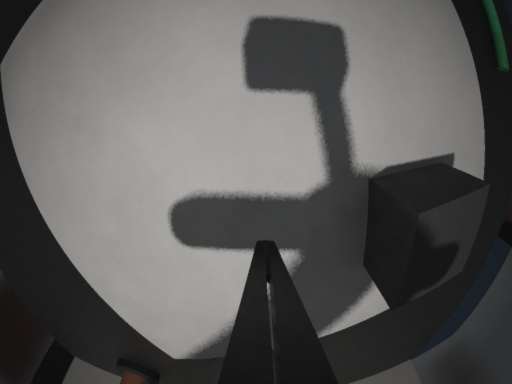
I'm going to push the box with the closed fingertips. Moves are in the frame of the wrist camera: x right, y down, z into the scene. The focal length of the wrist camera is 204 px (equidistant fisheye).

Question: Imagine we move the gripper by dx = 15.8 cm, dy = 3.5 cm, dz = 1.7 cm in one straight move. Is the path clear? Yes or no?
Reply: No

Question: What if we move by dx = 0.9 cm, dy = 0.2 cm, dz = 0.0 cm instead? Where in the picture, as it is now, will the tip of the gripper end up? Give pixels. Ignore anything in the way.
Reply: (280, 246)

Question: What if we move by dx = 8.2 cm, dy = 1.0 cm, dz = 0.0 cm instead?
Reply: (384, 251)
